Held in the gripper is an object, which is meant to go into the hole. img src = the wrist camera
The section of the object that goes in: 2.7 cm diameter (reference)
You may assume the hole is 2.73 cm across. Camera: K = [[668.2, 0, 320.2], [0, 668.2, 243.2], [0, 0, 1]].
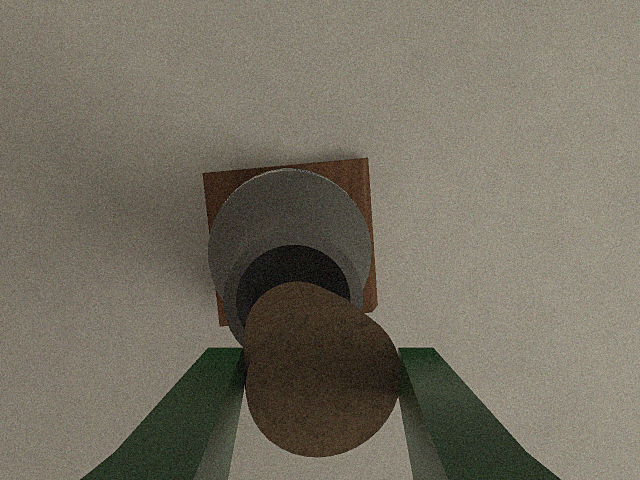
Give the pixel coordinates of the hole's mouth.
(293, 301)

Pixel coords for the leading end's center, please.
(295, 331)

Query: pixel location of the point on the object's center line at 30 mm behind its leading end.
(323, 379)

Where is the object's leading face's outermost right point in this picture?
(344, 324)

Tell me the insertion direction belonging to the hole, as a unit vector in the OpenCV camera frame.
[-0.06, -0.18, 0.98]

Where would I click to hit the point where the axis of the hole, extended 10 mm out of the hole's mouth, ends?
(294, 312)

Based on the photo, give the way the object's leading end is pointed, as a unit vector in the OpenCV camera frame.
[-0.21, -0.17, 0.96]

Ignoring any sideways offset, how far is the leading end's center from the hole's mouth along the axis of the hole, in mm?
9 mm

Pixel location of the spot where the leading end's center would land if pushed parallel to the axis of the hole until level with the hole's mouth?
(294, 319)

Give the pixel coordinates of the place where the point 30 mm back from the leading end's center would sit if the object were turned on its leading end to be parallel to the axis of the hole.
(299, 381)

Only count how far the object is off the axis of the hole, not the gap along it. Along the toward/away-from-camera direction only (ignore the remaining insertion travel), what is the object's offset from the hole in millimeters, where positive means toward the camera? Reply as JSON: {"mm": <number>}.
{"mm": -4}

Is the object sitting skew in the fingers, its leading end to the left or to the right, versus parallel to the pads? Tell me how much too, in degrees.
left, 12°

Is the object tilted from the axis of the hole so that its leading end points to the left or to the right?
left

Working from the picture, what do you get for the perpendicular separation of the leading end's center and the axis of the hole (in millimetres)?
4 mm
